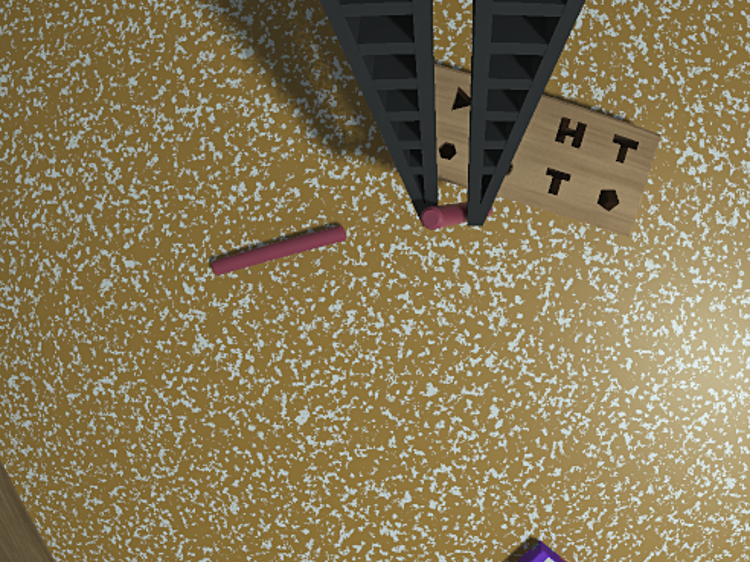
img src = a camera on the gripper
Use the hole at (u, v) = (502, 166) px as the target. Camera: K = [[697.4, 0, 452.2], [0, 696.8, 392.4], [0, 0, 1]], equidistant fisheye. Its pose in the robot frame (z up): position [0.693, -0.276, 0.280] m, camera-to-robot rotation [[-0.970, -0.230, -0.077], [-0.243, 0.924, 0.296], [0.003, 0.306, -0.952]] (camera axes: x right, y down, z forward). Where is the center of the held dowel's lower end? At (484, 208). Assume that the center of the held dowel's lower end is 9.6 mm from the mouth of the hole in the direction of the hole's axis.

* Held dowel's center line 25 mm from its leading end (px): (461, 212)
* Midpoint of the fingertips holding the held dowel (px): (452, 214)
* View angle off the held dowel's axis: 15°
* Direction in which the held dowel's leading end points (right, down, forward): [0.30, -0.29, 0.91]
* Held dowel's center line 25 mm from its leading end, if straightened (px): (488, 213)
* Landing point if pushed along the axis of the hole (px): (483, 207)
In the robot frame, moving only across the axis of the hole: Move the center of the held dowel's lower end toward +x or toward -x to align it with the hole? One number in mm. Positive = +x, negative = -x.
-2.6
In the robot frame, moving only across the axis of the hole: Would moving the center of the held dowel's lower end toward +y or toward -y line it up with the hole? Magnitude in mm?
15.1 mm -y
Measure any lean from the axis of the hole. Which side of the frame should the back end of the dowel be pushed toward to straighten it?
Right
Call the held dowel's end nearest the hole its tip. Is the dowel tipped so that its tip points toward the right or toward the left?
Its tip points toward the right.
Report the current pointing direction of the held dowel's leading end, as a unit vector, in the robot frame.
[-0.30, -0.08, -0.95]
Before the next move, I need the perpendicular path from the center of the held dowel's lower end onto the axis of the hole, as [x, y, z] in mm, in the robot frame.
[-2.6, -15.1, 0.0]
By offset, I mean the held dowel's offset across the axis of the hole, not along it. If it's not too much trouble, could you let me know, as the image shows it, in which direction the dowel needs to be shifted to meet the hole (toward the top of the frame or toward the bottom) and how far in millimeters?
Toward the top of the frame, 14.0 mm
